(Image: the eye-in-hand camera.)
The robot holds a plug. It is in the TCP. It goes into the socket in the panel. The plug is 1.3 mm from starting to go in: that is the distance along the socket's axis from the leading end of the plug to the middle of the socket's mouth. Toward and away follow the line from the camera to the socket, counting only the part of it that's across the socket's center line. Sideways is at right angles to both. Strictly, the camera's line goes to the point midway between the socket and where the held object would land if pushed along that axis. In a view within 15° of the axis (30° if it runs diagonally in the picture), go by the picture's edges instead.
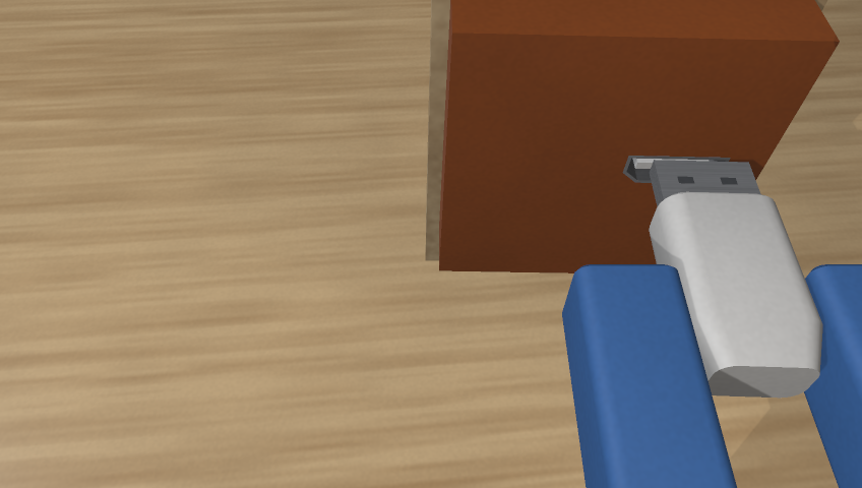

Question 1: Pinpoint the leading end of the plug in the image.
(696,170)
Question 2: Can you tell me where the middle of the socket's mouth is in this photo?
(673,170)
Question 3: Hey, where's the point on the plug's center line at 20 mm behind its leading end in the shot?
(728,278)
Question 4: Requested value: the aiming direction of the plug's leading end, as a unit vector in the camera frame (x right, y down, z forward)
[0.03, -0.78, 0.62]
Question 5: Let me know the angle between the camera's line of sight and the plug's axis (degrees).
48.0
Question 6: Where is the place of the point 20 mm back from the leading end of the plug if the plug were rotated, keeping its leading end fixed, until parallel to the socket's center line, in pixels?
(731,280)
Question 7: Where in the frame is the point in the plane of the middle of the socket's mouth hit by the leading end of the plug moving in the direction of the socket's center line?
(694,164)
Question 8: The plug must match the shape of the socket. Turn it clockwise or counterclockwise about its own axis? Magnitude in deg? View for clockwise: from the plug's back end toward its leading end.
1.3 degrees clockwise
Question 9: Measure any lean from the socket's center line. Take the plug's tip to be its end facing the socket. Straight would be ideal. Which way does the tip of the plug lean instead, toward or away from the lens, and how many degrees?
Away from the lens, 1.9°
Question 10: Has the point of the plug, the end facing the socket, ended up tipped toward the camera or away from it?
Away from it
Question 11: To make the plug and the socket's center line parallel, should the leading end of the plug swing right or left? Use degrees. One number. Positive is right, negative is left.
-0.9
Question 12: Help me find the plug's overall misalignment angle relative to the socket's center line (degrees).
2.1
